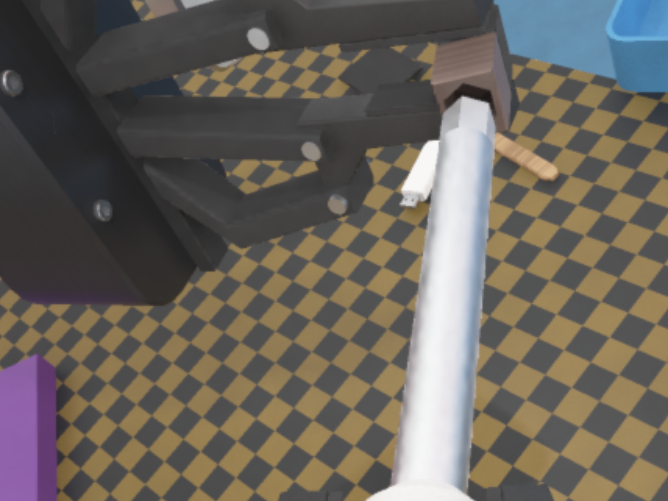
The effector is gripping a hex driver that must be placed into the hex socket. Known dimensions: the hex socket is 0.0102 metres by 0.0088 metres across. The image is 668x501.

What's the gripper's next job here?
It's lined up and straight, so guide it straight in.
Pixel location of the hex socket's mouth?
(470, 108)
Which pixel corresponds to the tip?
(469, 118)
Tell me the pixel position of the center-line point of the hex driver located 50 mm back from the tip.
(447, 316)
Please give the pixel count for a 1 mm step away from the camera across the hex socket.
5.0
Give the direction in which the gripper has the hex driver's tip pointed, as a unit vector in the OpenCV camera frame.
[0.08, -0.80, 0.59]
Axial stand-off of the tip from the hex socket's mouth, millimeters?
3.4 mm
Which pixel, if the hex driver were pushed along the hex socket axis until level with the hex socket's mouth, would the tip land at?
(470, 107)
